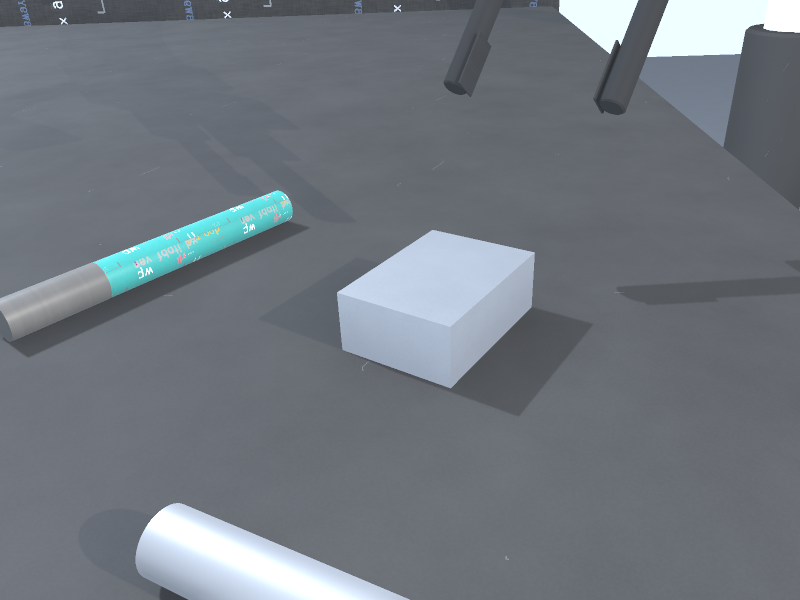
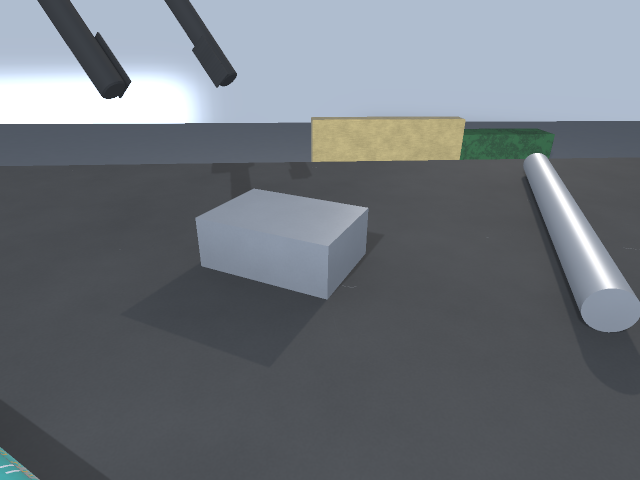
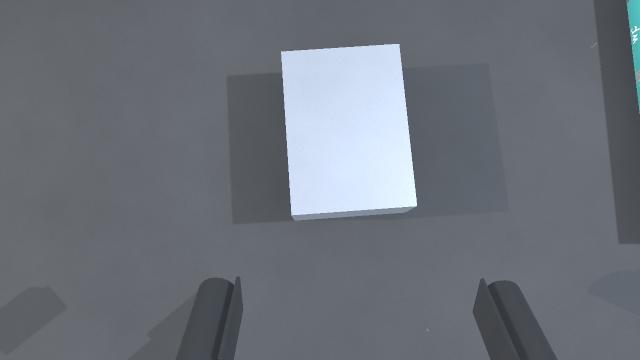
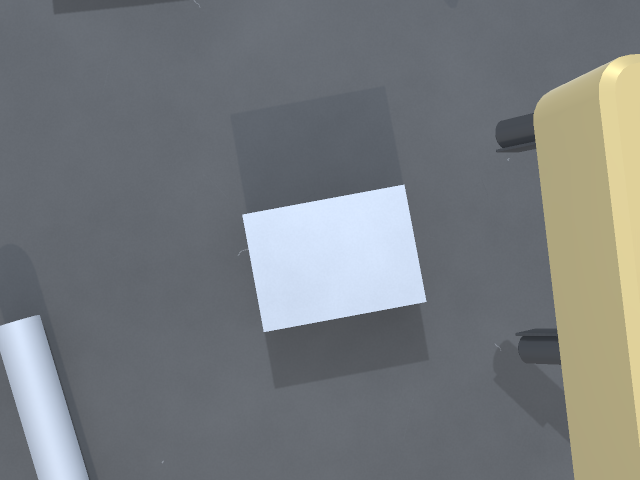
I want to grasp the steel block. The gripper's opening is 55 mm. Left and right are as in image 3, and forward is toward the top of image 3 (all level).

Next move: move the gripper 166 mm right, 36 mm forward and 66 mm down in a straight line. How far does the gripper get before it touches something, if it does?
About 164 mm
